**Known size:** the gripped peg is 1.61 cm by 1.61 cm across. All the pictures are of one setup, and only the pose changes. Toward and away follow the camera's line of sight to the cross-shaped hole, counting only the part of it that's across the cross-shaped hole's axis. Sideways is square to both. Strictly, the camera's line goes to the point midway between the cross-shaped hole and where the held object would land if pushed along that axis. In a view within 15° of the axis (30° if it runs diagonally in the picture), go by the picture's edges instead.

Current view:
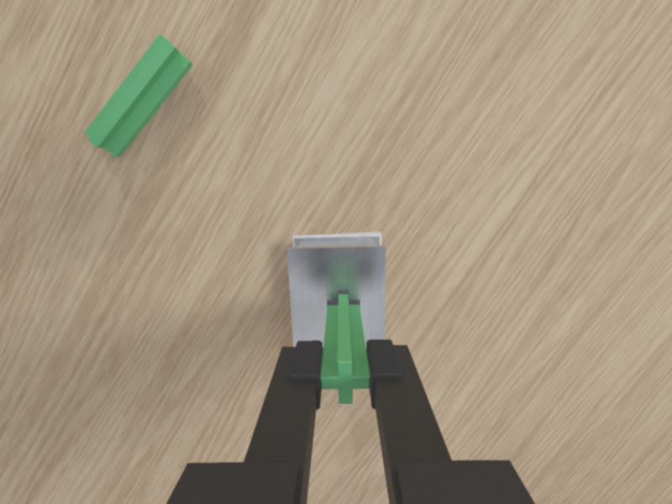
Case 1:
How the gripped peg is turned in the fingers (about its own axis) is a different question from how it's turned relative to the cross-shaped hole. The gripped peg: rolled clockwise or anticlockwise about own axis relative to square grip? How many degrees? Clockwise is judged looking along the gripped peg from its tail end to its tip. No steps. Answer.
0.0°
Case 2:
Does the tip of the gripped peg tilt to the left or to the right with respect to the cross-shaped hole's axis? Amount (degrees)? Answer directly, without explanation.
0.0°
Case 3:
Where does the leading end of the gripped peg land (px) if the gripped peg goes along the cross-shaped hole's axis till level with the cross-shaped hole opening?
(343, 305)
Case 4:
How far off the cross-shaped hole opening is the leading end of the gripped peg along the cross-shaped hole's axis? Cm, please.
0.47 cm

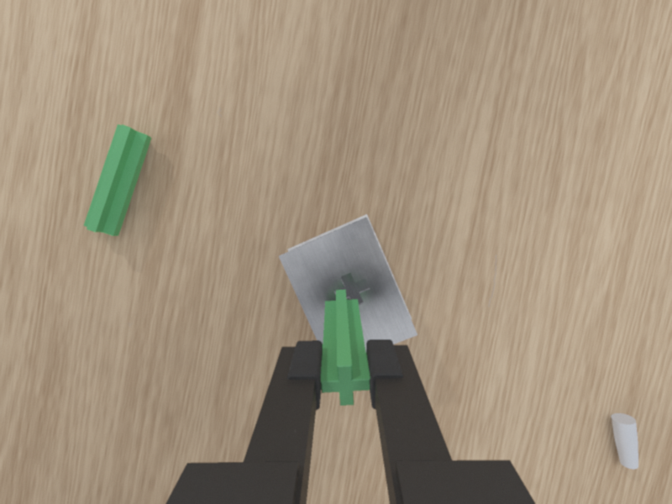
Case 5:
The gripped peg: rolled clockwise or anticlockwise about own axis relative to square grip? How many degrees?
2.1° anticlockwise
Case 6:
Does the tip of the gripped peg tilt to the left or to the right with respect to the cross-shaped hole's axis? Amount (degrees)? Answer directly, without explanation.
4.4° left
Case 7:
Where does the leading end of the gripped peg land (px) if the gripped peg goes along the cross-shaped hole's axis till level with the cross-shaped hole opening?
(342, 302)
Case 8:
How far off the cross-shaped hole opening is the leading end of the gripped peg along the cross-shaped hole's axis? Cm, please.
Hard to tell from nearly end-on: about 0.00 to 0.90 cm. A side view would help.

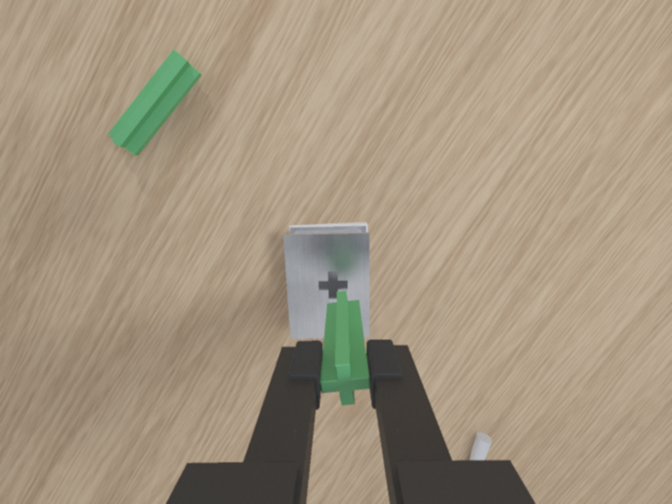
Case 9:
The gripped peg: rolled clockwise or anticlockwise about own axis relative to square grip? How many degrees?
5.7° anticlockwise
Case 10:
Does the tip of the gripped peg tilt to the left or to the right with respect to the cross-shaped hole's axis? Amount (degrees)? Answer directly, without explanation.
0.0°
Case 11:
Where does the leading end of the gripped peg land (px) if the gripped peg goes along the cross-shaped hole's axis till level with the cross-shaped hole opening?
(343, 285)
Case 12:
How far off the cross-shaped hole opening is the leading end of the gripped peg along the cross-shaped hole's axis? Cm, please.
2.90 cm

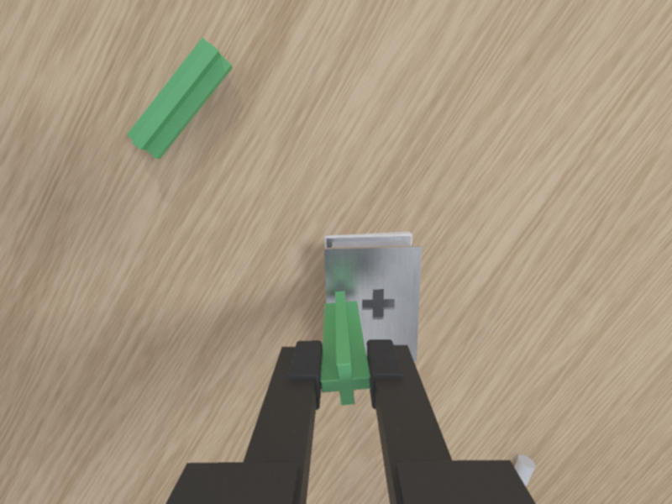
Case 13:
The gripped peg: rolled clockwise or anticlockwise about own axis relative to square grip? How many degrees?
3.8° anticlockwise
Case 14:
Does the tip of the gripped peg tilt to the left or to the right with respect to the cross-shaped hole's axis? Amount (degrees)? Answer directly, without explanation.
1.0° left
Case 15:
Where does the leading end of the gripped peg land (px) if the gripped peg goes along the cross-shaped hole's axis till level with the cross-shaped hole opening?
(341, 299)
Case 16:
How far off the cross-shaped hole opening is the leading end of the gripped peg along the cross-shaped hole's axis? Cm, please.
0.79 cm

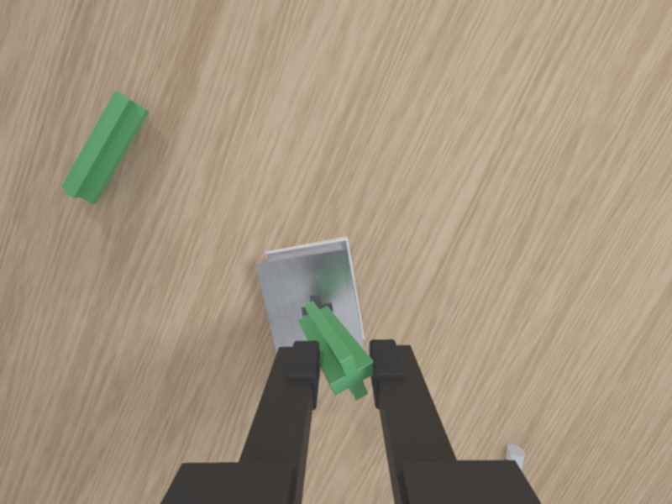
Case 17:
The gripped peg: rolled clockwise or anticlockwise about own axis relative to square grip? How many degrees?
19.6° anticlockwise
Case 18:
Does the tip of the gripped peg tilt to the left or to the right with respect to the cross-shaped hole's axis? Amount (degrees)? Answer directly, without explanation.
17.2° left
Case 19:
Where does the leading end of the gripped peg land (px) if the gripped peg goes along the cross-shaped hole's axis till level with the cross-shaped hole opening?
(316, 305)
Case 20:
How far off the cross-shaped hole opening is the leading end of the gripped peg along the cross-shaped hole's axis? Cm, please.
1.43 cm

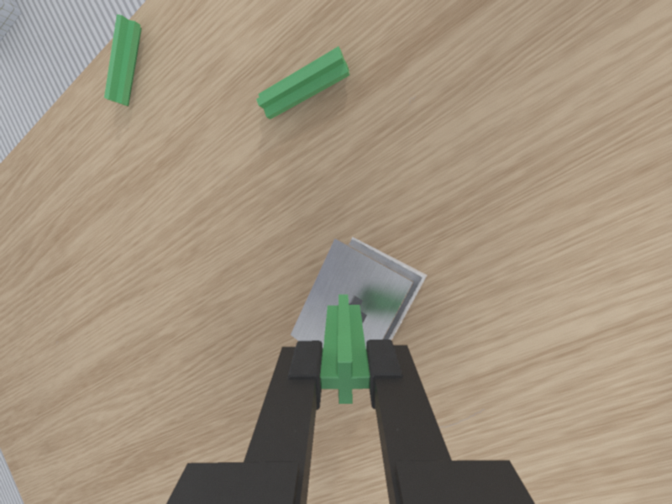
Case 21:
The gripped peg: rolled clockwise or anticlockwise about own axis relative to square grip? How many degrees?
0.3° clockwise
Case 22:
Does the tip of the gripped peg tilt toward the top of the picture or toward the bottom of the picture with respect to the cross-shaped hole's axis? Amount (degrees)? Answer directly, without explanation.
22.7° up
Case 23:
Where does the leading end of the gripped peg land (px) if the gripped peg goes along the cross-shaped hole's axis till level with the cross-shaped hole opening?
(354, 304)
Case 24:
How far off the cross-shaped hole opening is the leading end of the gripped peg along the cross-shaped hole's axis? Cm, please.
1.49 cm
